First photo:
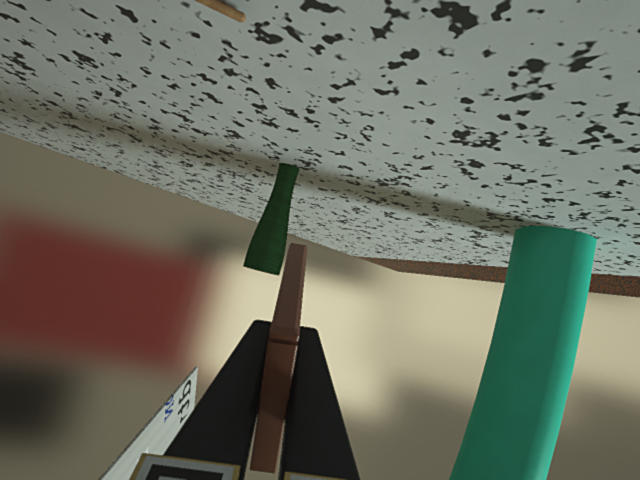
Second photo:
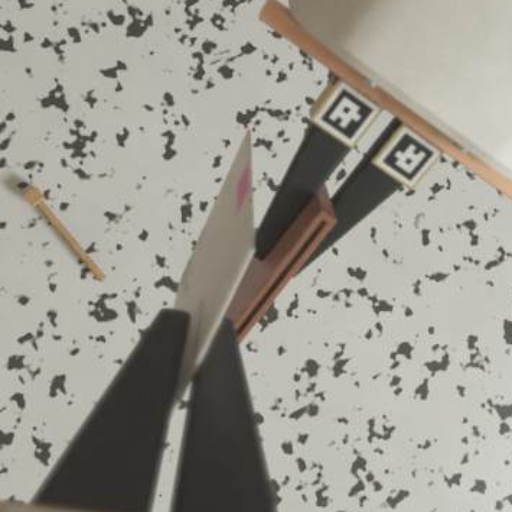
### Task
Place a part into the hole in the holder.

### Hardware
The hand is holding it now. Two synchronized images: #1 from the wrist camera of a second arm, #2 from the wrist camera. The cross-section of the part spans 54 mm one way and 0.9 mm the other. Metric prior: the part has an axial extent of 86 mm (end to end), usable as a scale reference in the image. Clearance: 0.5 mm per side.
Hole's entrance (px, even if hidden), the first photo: (275, 392)
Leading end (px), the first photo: (152, 417)
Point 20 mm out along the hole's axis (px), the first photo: (266, 444)
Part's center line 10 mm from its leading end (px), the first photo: (150, 447)
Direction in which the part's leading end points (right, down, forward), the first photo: [0.16, -0.95, -0.26]
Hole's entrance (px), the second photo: (275, 284)
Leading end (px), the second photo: (213, 208)
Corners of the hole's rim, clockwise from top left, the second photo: (322, 220), (327, 223), (232, 344), (228, 341)
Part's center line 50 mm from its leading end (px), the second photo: (202, 283)
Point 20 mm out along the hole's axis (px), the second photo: (277, 317)
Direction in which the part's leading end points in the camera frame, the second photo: [-0.03, -0.32, 0.95]
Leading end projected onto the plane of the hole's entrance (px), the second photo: (214, 203)
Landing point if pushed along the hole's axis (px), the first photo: (153, 405)
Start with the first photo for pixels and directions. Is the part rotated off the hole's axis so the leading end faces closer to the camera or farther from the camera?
Farther
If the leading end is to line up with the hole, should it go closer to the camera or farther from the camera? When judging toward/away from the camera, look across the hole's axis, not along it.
Farther
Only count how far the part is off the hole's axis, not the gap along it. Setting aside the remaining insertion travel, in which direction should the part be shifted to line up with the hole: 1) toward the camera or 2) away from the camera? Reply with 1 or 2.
2
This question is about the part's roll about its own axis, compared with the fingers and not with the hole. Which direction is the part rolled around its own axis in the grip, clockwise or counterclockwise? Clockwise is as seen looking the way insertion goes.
Clockwise
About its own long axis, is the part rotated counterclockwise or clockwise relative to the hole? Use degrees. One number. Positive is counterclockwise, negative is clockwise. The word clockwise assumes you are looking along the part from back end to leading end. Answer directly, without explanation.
10.1
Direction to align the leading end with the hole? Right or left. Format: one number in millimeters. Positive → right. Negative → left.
33.8
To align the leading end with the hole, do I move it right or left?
Right
